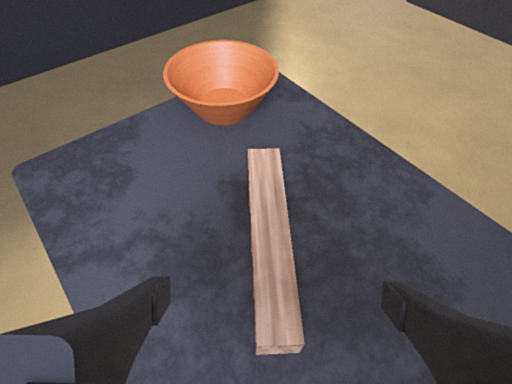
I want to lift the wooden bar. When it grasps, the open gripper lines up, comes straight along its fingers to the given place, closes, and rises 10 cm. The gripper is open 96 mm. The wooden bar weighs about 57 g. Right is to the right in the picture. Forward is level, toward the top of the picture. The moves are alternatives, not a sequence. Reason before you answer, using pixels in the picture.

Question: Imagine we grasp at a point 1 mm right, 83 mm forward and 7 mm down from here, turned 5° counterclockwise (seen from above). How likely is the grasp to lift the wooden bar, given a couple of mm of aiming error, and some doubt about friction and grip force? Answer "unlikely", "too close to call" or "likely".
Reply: Open fingertips: (194, 168) and (346, 163)
Their height above the table: 68 mm
Way in: clear.
Between the pads: nothing. They close 57 mm to the side of it.
Answer: unlikely

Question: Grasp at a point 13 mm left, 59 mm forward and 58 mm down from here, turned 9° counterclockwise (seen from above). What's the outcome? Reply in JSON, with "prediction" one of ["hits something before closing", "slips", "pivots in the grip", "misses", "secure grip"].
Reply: Open fingertips: (180, 246) and (315, 231)
Their height above the table: 17 mm
Way in: clear.
The fingers overlap it by 15 mm from their tips.
Width at the pads: 27 mm
Once gripped, the pads press on it about 5° from head-on.
Weight: about 57 g
Center of mass: (269, 235)
The pads can hold that.
Answer: {"prediction": "secure grip"}

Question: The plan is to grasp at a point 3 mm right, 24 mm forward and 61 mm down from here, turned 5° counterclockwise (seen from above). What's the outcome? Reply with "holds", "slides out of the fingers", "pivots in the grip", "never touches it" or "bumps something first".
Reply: Open fingertips: (199, 293) and (346, 284)
Their height above the table: 14 mm
Way in: clear.
The fingers overlap it by 19 mm from their tips.
Width at the pads: 26 mm
Once gripped, the pads press on it head-on.
Weight: about 57 g
Center of mass: (269, 235)
The pads can hold that.
Answer: holds

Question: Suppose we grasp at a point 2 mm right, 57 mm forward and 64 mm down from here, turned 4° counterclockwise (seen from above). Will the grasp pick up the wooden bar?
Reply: Open fingertips: (203, 248) and (336, 244)
Their height above the table: 11 mm
Way in: clear.
The fingers overlap it by 23 mm from their tips.
Width at the pads: 26 mm
Once gripped, the pads press on it head-on.
Weight: about 57 g
Center of mass: (269, 235)
The pads can hold that.
Answer: Yes

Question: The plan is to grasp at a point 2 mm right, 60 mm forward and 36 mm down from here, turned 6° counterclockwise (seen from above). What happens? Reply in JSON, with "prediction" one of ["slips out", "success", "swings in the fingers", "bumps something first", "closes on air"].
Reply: Open fingertips: (197, 226) and (343, 217)
Their height above the table: 39 mm
Way in: clear.
Between the pads: nothing. They close 16 mm short of it.
Answer: {"prediction": "closes on air"}

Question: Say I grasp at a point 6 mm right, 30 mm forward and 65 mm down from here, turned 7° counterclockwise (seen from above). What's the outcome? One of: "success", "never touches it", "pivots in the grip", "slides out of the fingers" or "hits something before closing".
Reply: Open fingertips: (205, 289) and (347, 276)
Their height above the table: 10 mm
Way in: clear.
The fingers overlap it by 25 mm from their tips.
Width at the pads: 26 mm
Once gripped, the pads press on it head-on.
Weight: about 57 g
Center of mass: (269, 235)
The pads can hold that.
Answer: success
